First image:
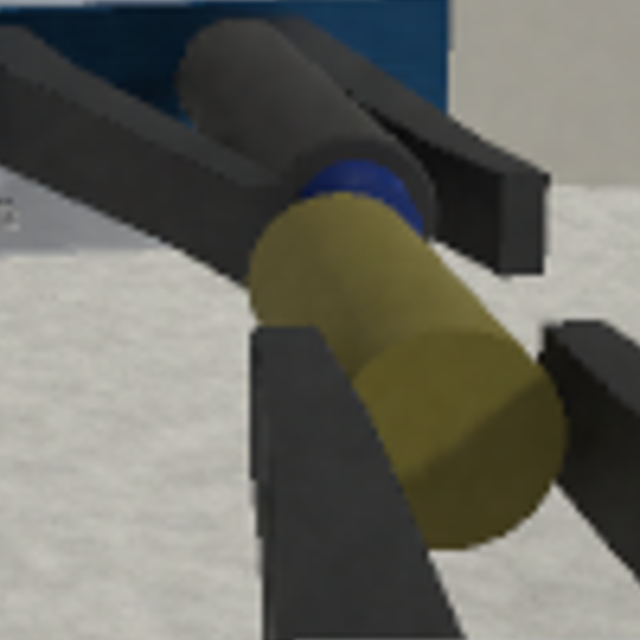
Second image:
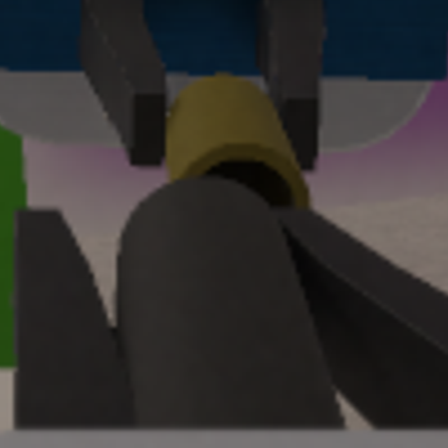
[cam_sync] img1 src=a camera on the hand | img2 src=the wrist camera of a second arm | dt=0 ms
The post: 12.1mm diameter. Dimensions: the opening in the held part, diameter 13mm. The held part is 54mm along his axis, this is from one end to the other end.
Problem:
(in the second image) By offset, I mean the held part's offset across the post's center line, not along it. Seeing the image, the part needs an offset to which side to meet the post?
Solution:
The left
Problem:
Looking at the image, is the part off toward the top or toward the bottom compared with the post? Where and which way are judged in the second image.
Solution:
It's off toward the bottom of the image.
